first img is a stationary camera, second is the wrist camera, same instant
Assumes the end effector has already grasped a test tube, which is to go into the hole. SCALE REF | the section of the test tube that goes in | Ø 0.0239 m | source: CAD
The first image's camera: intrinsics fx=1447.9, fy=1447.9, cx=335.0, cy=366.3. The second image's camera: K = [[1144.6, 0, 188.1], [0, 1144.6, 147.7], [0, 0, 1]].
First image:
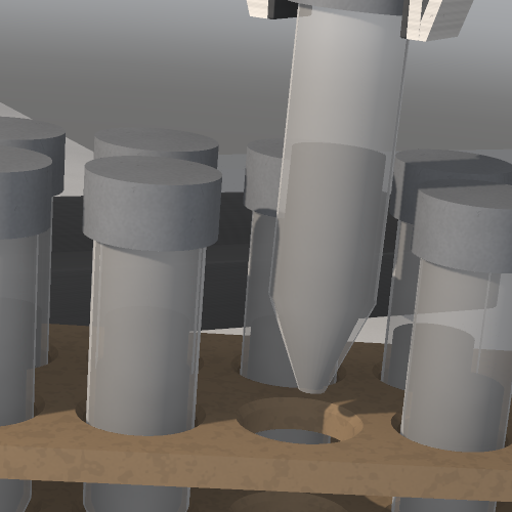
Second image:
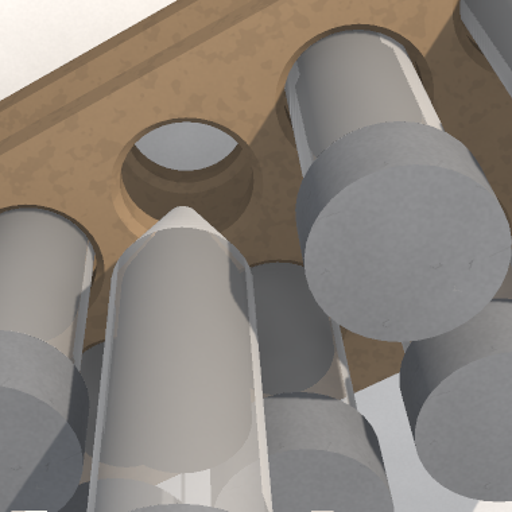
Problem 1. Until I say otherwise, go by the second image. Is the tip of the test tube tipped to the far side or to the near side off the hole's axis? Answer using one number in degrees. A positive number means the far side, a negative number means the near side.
-2
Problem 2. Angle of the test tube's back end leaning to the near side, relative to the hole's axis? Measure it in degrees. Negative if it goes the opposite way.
-2
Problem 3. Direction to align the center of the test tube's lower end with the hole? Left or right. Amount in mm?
Right, 1 mm
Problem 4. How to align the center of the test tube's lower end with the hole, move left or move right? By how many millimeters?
Right, 1 mm
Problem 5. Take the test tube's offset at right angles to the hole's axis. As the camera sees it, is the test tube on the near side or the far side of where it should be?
the far side
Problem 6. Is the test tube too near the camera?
No
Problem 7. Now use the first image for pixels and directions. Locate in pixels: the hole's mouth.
(299, 419)
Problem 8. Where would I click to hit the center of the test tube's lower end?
(311, 389)
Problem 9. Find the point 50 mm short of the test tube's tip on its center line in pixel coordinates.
(336, 169)
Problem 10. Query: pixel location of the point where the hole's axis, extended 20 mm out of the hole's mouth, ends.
(307, 335)
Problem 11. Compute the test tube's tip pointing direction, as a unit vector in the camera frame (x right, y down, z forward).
[-0.11, 0.95, 0.29]
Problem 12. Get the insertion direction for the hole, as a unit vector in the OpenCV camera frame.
[-0.09, 0.94, 0.32]
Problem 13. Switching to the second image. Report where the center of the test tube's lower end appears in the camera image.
(182, 220)
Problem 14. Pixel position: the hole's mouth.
(186, 187)
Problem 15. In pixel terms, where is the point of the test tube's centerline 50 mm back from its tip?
(181, 401)
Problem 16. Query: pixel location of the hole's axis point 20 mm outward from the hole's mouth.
(187, 241)
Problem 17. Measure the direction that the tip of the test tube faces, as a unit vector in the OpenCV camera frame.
[0.00, -0.47, 0.88]
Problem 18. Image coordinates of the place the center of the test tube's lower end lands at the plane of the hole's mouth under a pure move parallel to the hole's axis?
(182, 203)
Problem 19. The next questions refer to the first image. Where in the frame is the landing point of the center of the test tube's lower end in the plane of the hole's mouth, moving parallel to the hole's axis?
(309, 416)
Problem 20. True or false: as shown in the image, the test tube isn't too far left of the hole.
True
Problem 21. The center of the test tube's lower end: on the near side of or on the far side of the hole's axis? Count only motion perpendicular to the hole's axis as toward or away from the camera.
Far side
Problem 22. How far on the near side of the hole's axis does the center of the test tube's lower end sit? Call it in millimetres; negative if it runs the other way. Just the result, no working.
-3
